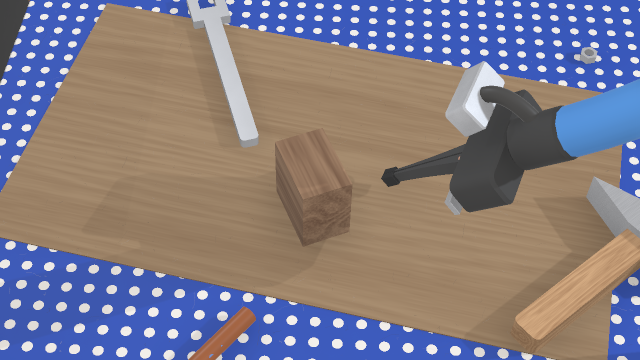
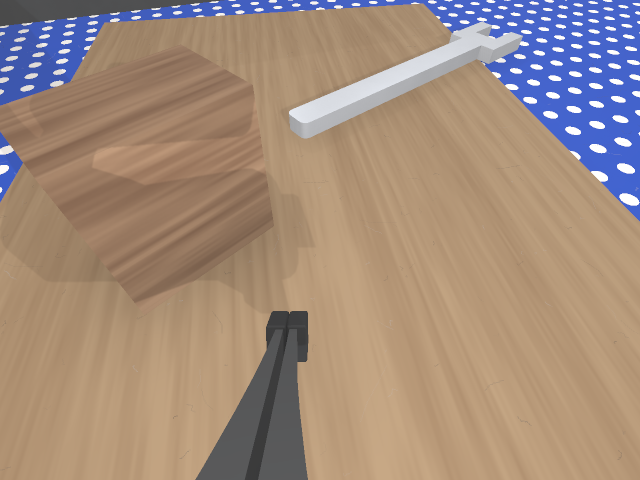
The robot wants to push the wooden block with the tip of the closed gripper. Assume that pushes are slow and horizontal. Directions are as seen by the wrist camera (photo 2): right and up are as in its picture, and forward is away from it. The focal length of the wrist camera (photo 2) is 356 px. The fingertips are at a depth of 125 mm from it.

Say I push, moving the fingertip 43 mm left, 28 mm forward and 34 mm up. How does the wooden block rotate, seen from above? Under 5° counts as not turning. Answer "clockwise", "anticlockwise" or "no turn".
no turn

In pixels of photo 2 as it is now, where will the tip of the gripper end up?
[194, 233]

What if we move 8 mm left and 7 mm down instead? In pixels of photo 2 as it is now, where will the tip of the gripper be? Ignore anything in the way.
[266, 346]

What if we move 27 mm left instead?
[213, 327]
